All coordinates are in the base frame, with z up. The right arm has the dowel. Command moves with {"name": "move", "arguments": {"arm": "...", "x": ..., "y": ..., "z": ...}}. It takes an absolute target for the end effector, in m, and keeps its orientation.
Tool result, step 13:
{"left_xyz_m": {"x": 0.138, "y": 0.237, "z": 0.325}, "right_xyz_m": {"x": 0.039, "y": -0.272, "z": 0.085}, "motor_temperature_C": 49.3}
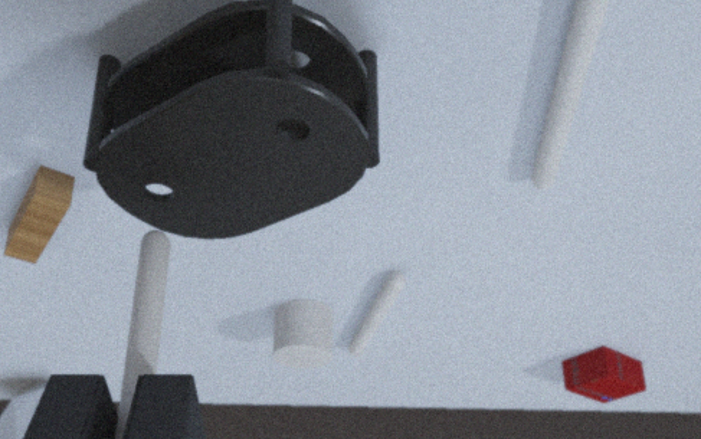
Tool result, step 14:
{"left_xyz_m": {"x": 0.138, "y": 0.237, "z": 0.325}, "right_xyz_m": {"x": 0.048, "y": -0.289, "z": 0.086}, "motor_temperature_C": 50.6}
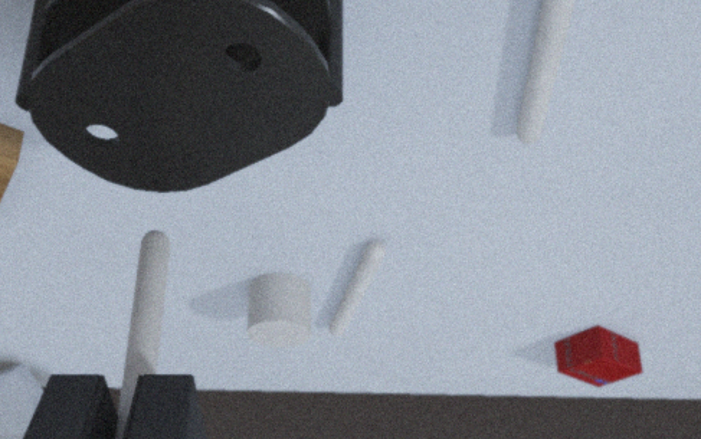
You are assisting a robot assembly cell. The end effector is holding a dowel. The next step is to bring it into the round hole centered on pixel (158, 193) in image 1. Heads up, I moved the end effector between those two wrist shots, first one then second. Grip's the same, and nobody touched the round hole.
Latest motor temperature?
50.6 C

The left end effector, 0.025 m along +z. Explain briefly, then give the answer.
Now at {"x": 0.138, "y": 0.237, "z": 0.325}
Move by {"x": 0.000, "y": 0.000, "z": 0.025}
x: 0.138 + 0.000 = 0.138
y: 0.237 + 0.000 = 0.237
z: 0.325 + 0.025 = 0.350
Answer: {"name": "move", "arguments": {"arm": "left", "x": 0.138, "y": 0.237, "z": 0.350}}
